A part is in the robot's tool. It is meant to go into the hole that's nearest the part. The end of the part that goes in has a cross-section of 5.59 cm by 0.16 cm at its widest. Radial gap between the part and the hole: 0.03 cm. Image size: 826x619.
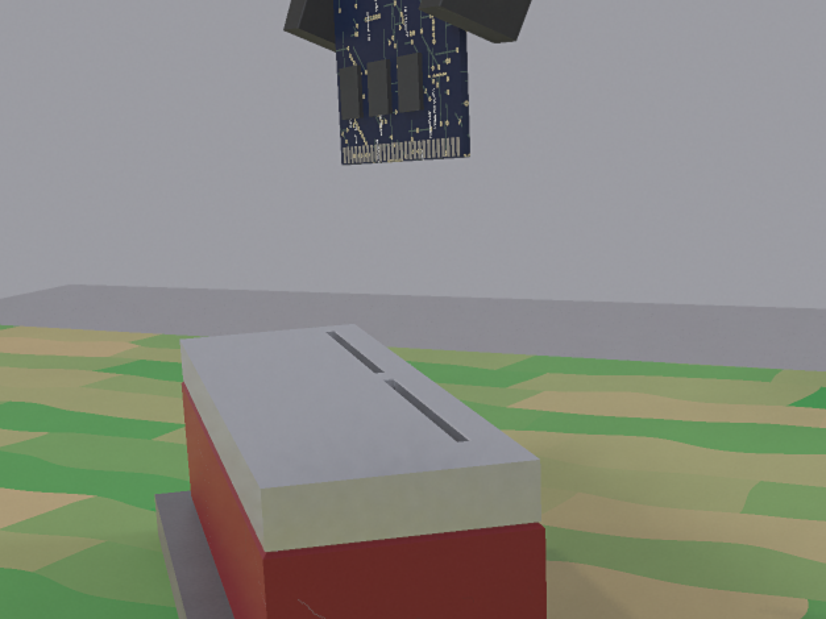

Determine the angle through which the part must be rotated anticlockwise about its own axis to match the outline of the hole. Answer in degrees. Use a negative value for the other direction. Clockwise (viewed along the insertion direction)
-14
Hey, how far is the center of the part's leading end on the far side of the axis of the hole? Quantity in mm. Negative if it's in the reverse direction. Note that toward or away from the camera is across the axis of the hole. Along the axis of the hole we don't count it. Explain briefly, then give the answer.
Lower end at [400, 161], hole at [353, 350]
Gap along the axis ≈ 41.3 mm
Pushed straight in, it lands at [408, 353]
Its miss has a component of 5.6 px nearer to the camera
Scale that way ≈ 0.8 px/mm
Offset = 5.6 / 0.8 = 7.0 mm
Answer: -7.0
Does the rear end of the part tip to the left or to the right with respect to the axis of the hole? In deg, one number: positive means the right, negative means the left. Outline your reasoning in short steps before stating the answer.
Lower end at [400, 161]
30 mm back along its center line: [394, 13]
If it were straight, that would be at [394, 13]
The difference has a component of 0.1 px to the right
At about 4.83 px/mm, that's 0.1 / 4.83 = 0.0 mm
Its rear end leans asin(0.0 / 30) = 0° that way
Answer: 0
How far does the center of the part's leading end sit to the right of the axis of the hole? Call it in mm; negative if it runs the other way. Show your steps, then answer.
Lower end at [400, 161], hole at [353, 350]
Gap along the axis ≈ 41.3 mm
Pushed straight in, it lands at [408, 353]
Its miss has a component of 55.0 px to the right
Scale that way ≈ 4.48 px/mm
Offset = 55.0 / 4.48 = 12.3 mm
Answer: 12.3
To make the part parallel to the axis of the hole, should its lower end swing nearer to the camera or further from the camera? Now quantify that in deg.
further, 3°
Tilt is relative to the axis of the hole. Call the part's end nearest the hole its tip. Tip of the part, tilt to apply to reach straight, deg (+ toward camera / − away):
-3°
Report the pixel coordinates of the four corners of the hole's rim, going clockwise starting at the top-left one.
[326, 332], [335, 331], [385, 371], [375, 372]
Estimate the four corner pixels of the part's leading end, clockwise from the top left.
[343, 165], [461, 157], [468, 157], [349, 165]
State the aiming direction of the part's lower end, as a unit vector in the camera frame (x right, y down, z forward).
[0.06, 0.97, 0.23]
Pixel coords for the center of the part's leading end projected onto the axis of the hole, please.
[343, 163]
